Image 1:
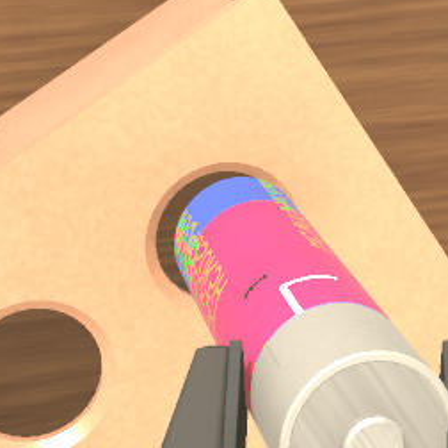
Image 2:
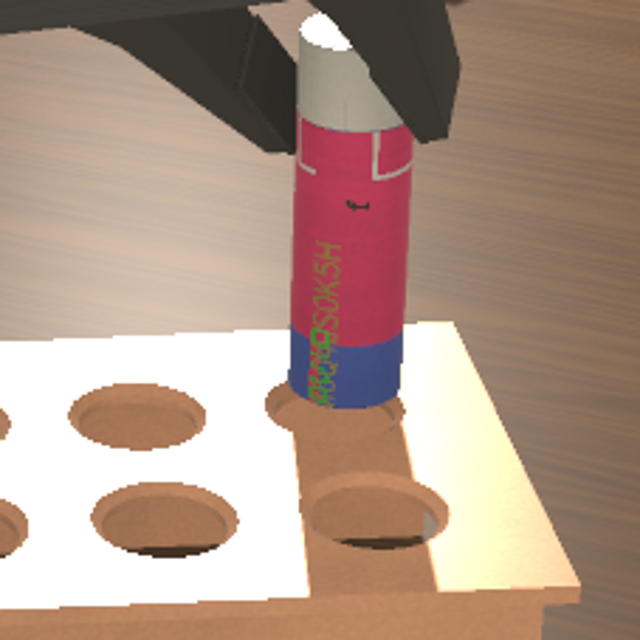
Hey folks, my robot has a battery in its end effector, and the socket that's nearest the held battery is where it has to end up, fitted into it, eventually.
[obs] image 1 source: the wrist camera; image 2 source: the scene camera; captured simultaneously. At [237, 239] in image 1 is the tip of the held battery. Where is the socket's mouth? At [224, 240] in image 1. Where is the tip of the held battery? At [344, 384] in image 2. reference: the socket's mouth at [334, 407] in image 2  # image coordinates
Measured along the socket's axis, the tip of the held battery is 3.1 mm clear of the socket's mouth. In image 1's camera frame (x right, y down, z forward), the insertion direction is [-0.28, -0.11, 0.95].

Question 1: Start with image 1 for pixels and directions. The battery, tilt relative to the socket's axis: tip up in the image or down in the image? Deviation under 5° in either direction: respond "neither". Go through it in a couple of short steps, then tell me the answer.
Tip at [237, 239]
30 mm back along its center line: [305, 342]
If it were straight, that would be at [305, 342]
The difference has a component of 0.0 px up in the image
At about 10.66 px/mm, that's 0.0 / 10.66 = 0.0 mm
Its back end leans asin(0.0 / 30) = 0° that way
Answer: neither
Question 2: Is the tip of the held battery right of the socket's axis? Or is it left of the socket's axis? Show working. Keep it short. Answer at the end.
Tip at [237, 239], socket at [224, 240]
Gap along the axis ≈ 3.1 mm
Pushed straight in, it lands at [232, 230]
Its miss has a component of 7.4 px right
Scale that way ≈ 8.76 px/mm
Offset = 7.4 / 8.76 = 0.8 mm
Answer: Right
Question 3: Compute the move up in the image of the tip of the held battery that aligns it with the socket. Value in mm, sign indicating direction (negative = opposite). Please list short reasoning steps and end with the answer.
Tip at [237, 239], socket at [224, 240]
Gap along the axis ≈ 3.1 mm
Pushed straight in, it lands at [232, 230]
Its miss has a component of 9.4 px up in the image
Scale that way ≈ 8.63 px/mm
Offset = 9.4 / 8.63 = 1.1 mm
Answer: -1.1
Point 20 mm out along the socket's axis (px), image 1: [264, 303]
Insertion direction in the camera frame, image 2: [0.07, 0.90, 0.42]
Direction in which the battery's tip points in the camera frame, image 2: [0.07, 0.90, 0.42]
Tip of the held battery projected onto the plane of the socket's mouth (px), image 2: [343, 404]
